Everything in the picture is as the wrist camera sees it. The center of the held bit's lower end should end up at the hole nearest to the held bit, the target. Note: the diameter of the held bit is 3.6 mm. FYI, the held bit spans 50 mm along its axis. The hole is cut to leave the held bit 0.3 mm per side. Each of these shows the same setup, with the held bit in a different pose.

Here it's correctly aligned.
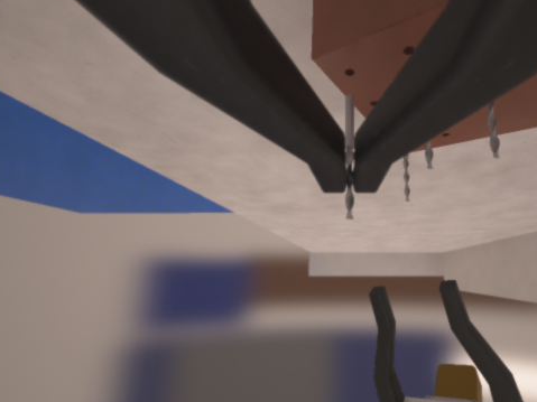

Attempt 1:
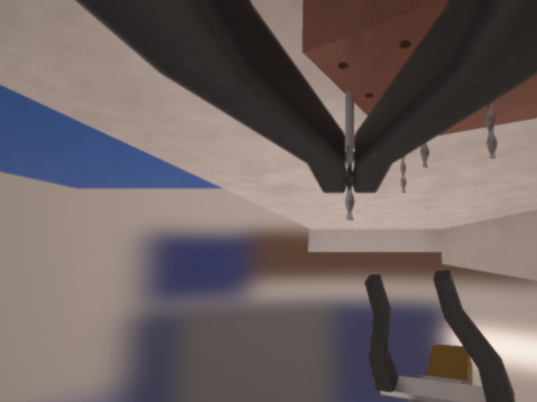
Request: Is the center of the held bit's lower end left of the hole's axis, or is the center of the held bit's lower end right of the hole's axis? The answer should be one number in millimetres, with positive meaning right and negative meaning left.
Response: 2.6
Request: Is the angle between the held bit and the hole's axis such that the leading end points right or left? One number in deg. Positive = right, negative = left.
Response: 0
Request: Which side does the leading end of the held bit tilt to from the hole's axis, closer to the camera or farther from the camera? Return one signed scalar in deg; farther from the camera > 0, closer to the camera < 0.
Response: 0
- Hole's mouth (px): [343, 65]

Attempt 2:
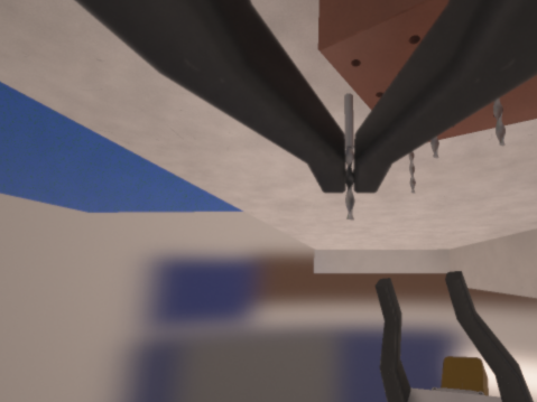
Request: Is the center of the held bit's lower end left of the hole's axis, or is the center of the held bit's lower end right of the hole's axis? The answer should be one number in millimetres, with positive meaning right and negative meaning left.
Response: -3.0
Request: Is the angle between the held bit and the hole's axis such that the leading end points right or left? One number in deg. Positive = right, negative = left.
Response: -1
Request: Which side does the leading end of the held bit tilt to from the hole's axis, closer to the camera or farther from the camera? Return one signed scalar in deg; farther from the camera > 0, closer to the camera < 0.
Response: -1
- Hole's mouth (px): [355, 63]

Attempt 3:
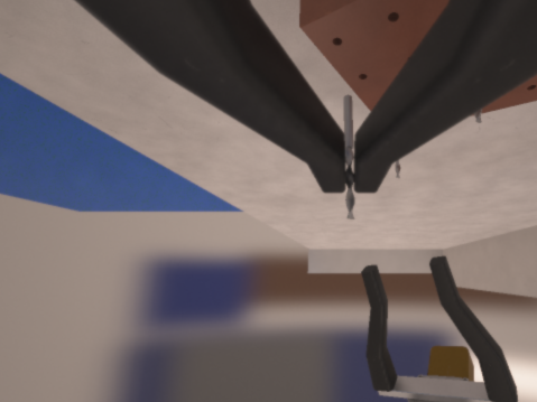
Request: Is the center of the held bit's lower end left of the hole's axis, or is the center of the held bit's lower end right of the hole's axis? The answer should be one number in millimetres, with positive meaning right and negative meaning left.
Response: 4.4
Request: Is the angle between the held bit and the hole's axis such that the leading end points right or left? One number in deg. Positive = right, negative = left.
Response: -1
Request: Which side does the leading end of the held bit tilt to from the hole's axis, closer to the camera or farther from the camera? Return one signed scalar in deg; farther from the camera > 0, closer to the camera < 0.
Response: 1
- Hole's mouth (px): [337, 41]

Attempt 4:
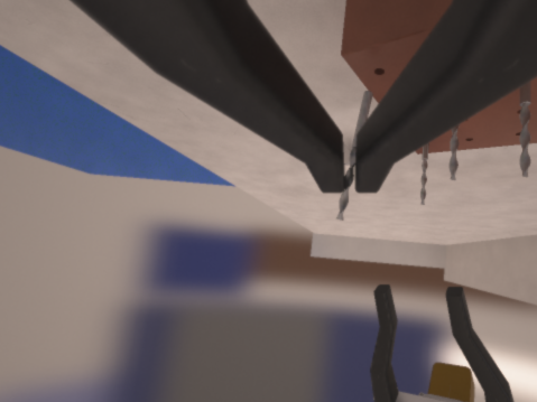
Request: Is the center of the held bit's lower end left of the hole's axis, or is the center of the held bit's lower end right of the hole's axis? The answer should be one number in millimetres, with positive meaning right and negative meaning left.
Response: -3.4
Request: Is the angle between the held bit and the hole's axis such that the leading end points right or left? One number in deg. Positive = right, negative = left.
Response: 8
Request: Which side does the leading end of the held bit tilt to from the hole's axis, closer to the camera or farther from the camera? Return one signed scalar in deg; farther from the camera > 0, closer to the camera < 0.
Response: -5
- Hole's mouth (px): [379, 71]

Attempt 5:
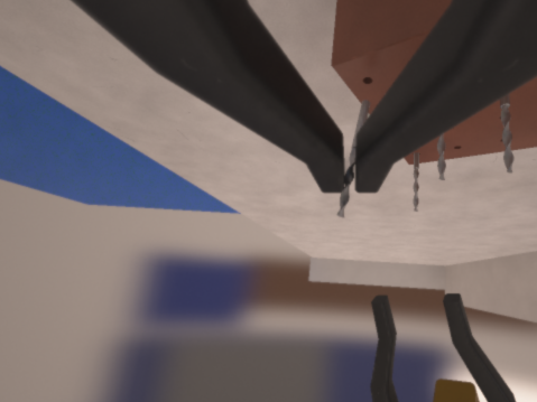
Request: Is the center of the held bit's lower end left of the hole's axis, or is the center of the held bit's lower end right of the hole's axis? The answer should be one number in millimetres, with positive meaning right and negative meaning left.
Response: -0.1
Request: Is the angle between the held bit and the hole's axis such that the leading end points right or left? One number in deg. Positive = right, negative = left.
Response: 8
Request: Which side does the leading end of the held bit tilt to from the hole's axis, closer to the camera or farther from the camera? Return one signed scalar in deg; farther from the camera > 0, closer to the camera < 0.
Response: 4
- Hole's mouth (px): [367, 80]

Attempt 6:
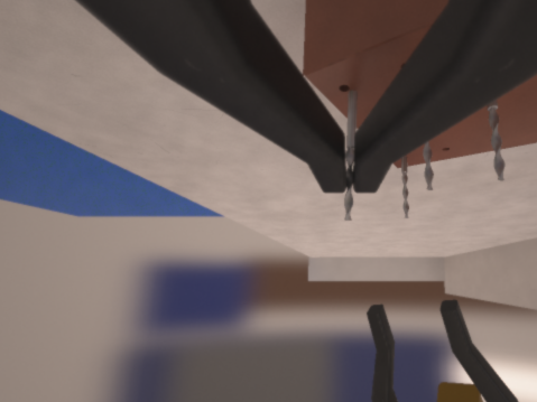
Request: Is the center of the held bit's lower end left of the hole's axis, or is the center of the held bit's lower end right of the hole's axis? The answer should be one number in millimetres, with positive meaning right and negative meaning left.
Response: 3.4
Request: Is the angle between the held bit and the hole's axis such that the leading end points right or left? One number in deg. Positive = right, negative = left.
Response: 2
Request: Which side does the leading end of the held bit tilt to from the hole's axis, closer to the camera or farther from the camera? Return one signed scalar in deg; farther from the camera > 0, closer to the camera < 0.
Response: -7
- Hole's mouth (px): [344, 88]

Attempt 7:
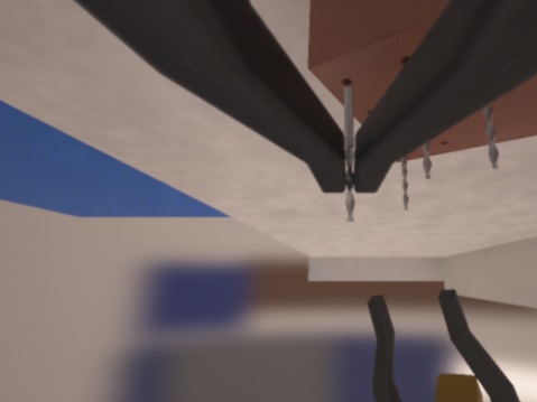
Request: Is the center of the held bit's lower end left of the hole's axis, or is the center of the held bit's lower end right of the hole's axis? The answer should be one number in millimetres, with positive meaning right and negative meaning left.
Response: 0.7
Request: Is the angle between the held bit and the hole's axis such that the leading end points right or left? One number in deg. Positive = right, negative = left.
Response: -1
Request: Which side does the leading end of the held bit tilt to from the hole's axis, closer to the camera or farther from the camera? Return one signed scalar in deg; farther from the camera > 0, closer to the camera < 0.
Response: -15
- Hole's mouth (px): [346, 82]
